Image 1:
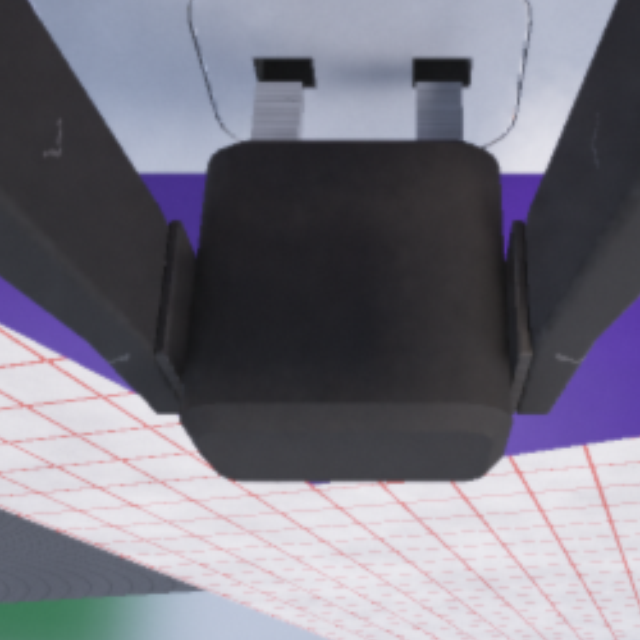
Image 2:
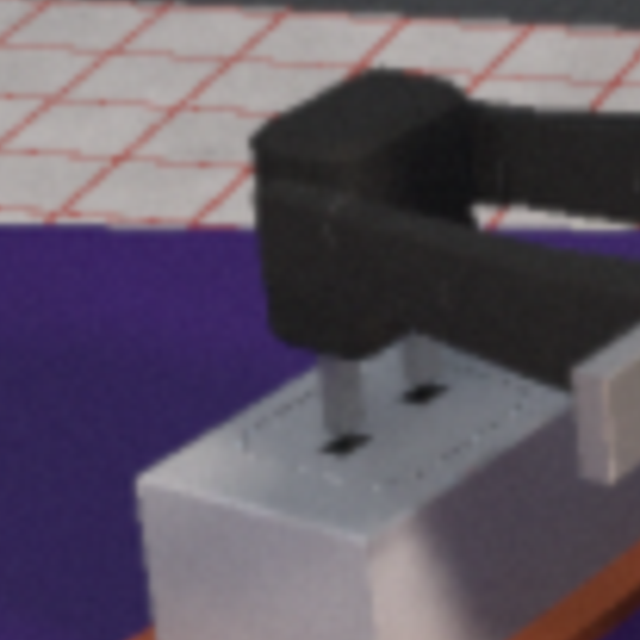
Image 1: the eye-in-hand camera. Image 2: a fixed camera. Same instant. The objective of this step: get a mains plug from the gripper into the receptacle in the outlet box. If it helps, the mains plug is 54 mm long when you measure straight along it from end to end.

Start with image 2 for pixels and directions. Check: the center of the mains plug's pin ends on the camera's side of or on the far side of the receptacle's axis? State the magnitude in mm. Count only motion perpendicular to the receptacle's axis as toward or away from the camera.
Far side, 0.4 mm
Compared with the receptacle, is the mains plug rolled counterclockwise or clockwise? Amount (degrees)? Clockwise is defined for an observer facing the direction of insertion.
0 degrees
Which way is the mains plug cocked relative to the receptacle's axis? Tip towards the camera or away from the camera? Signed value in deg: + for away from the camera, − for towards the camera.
0
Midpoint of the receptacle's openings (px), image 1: (363, 73)
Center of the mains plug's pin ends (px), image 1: (359, 88)
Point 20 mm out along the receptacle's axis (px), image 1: (360, 191)
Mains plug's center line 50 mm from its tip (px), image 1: (349, 425)
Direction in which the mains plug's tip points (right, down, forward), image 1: [0.00, -0.91, 0.42]
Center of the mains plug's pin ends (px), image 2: (385, 403)
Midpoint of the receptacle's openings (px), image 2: (385, 418)
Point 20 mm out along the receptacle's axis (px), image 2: (375, 311)
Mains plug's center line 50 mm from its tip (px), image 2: (360, 127)
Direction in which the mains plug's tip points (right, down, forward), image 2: [0.06, 0.89, 0.46]
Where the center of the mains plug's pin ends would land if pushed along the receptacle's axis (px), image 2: (386, 417)
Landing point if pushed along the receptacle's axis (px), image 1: (360, 73)
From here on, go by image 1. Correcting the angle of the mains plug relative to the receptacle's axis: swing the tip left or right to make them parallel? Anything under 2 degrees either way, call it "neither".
neither
